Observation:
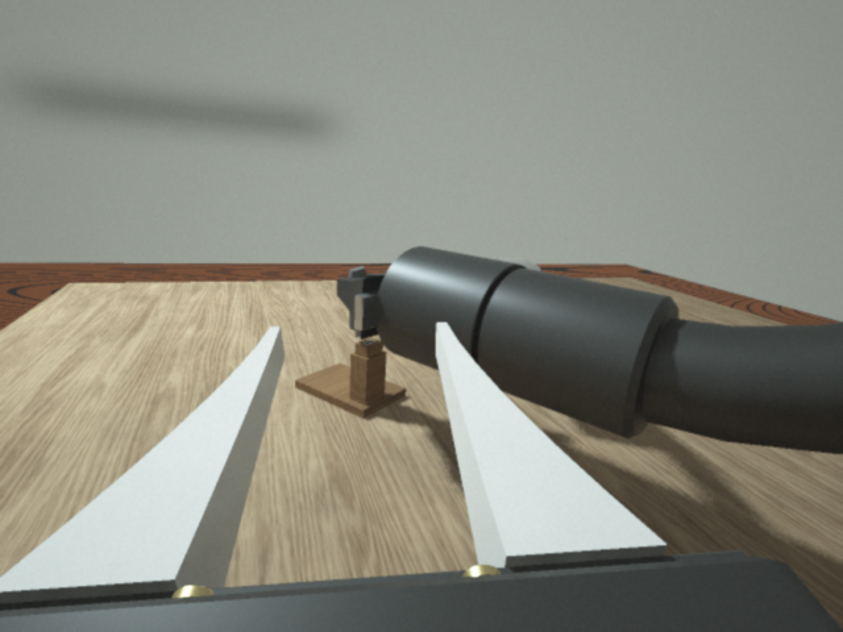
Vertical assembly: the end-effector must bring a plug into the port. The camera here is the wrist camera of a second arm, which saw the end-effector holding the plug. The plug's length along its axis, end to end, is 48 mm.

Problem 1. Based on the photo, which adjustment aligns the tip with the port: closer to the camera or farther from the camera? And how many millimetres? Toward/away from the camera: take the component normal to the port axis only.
Hard to tell from this view: somewhere between 12 mm closer and 1 mm closer. A closer look or another angle would help.

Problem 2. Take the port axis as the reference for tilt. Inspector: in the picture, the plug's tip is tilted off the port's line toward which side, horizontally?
Right

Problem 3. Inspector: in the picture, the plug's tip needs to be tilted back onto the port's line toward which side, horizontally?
Left

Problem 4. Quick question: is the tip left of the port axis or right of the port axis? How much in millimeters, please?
left, 7 mm

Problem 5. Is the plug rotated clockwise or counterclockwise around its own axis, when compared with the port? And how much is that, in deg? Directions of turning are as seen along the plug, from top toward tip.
Unclear from this view: probably between 45 degrees clockwise and 6 degrees counterclockwise. I'd look again from closer, or from another side.

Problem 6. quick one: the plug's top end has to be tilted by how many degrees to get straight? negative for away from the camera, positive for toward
-6°

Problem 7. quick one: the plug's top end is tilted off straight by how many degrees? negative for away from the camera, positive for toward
+6°

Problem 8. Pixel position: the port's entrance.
x=369, y=342

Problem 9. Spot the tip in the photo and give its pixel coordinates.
x=359, y=335

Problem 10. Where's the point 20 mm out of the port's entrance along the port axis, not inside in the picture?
x=370, y=314

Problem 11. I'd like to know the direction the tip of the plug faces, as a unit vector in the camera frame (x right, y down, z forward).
[-0.03, 0.92, 0.39]

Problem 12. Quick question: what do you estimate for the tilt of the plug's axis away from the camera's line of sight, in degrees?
64 degrees

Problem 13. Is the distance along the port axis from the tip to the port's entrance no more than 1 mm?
no

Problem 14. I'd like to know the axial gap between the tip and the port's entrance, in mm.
4 mm

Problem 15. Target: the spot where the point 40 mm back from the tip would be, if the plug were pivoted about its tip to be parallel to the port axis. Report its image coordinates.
x=361, y=278

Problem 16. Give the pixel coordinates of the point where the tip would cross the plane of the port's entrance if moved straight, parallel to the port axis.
x=359, y=340
